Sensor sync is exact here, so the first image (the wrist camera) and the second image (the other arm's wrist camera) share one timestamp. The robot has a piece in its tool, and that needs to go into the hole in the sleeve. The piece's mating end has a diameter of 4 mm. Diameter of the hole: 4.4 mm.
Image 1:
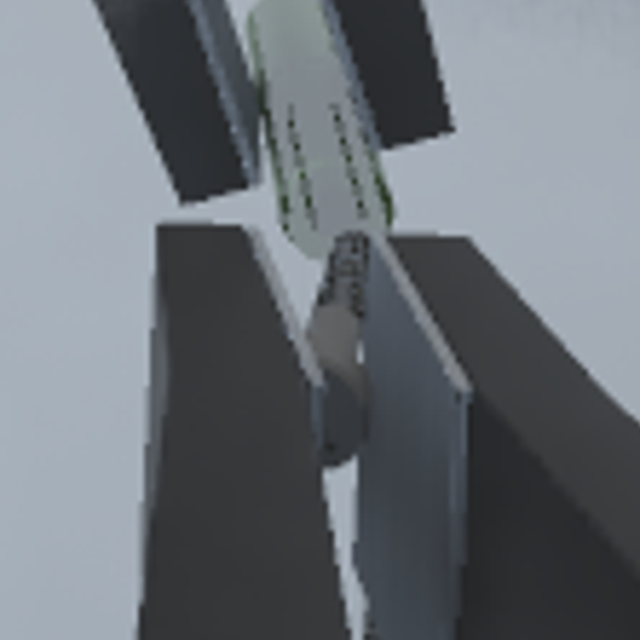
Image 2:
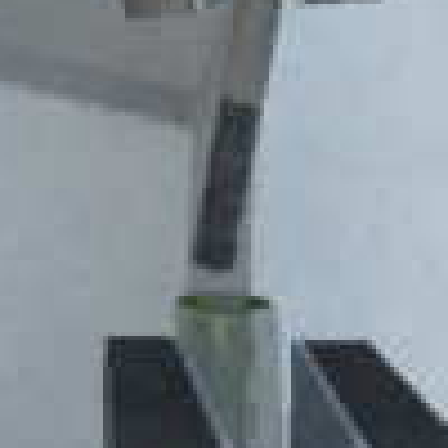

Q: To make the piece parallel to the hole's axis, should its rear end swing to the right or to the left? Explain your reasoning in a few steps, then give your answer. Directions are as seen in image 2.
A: Tip at (211, 264)
20 mm back along its center line: (251, 44)
If it were straight, that would be at (203, 34)
The difference has a component of 47.5 px to the right
At about 11.41 px/mm, that's 47.5 / 11.41 = 4.2 mm
Its rear end leans asin(4.2 / 20) = 12° that way, so its tip points to the left
So: Left
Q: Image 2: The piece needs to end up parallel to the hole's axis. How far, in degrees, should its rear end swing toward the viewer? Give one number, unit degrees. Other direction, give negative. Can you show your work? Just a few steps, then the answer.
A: If it were straight, the piece would be seen about 80° from end-on
It's seen about 71° from end-on
Its rear end leans 80 - 71 = 9° toward the viewer, so its tip points away from the viewer
So: -9
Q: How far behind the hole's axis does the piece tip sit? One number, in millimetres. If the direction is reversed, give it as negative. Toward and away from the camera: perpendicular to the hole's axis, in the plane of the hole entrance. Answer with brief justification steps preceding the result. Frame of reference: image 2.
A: Image 2: tip at (211, 264), hole at (224, 301)
Image 1: tip at (358, 254), hole at (336, 214)
Let g be the gap along the axis, d the offset away from image 2's camera, and s the offset to the right in image 2
s ≈ -1.1 mm
In image 2 it looks 3.0 mm out along the axis: 0.98 g + 0.19 d = 3.0
In image 1 it looks 3.2 mm out along the axis: 0.46 g + 0.88 d - 0.08 s = 3.2
Solving: g = 2.6 mm, d = 2.2 mm
So: 2.2
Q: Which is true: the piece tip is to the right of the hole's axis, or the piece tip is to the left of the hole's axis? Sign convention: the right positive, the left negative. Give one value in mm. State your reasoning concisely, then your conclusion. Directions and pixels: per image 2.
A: Tip at (211, 264), hole at (224, 301)
Gap along the axis ≈ 2.7 mm
Pushed straight in, it lands at (212, 296)
Its miss has a component of 12.2 px to the left
Scale that way ≈ 11.62 px/mm
Offset = 12.2 / 11.62 = 1.0 mm
So: -1.0
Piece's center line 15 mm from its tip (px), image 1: (335, 330)
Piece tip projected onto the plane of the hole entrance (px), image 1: (354, 237)
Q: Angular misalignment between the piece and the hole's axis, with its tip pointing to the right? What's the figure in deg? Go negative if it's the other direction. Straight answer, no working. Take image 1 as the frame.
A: 11
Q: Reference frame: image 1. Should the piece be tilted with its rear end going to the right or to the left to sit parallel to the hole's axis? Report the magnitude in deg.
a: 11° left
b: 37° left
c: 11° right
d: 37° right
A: c
